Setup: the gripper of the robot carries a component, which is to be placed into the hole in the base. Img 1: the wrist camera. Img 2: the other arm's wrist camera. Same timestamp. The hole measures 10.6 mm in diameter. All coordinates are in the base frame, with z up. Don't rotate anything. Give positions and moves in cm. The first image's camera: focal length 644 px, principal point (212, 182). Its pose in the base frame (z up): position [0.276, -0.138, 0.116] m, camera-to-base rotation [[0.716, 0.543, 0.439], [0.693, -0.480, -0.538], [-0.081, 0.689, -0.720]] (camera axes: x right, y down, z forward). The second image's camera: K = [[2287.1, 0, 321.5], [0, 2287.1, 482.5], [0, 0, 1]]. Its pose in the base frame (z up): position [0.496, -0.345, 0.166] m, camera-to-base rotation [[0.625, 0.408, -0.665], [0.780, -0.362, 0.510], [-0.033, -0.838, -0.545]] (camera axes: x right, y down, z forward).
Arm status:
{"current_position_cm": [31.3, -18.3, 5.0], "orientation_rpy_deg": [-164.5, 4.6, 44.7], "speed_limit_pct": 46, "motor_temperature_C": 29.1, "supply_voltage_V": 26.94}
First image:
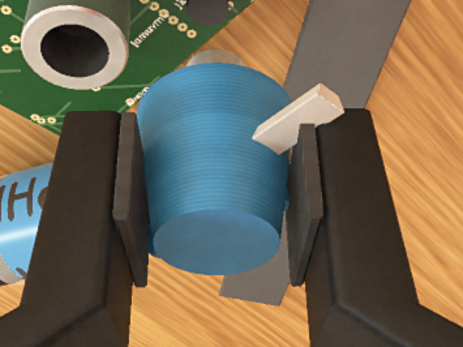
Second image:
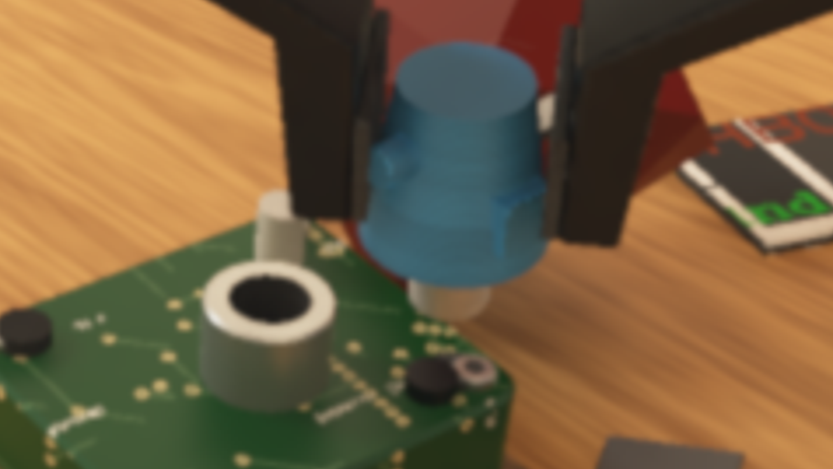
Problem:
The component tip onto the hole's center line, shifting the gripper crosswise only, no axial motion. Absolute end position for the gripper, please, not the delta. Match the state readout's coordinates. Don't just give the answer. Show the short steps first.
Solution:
Now at [31.3, -18.3, 5.0]
Move by [-1.6, -1.5, 0.3]
x: 31.3 - 1.6 = 29.7
y: -18.3 - 1.5 = -19.8
z: 5.0 + 0.3 = 5.3
=> [29.7, -19.8, 5.3]
